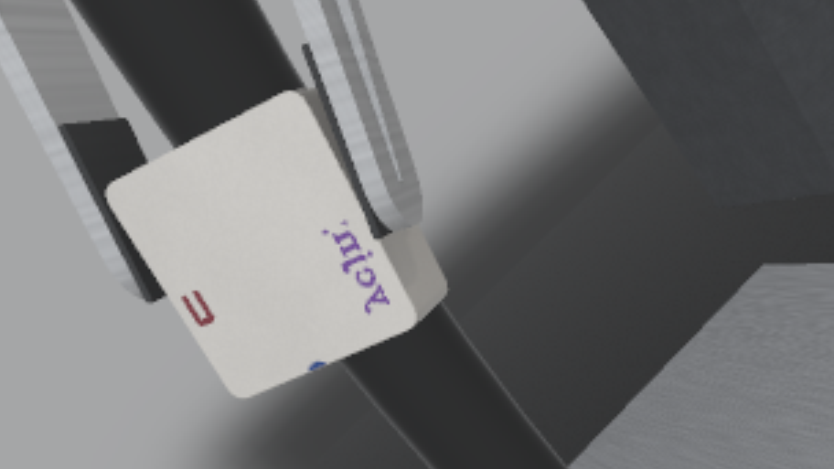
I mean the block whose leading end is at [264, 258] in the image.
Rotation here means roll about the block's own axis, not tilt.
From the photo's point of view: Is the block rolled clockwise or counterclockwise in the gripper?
Counterclockwise
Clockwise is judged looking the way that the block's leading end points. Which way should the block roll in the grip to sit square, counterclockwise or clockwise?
Counterclockwise
